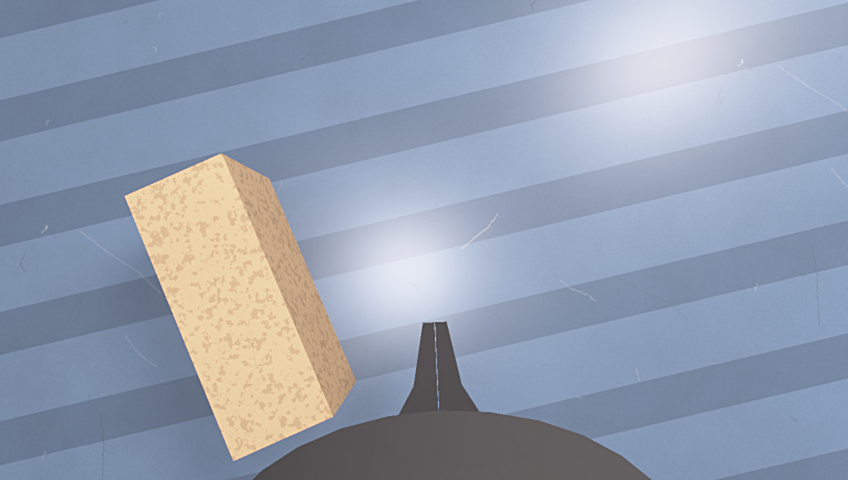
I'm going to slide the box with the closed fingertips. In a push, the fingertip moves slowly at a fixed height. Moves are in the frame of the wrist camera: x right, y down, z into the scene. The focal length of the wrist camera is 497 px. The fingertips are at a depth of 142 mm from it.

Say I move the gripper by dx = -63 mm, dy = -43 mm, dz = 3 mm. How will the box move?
It slides, and turns counterclockwise by about 20° (seen from above).

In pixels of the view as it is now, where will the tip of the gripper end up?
(220, 184)

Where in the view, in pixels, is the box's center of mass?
(254, 299)

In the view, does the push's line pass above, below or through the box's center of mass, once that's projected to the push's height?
Above it
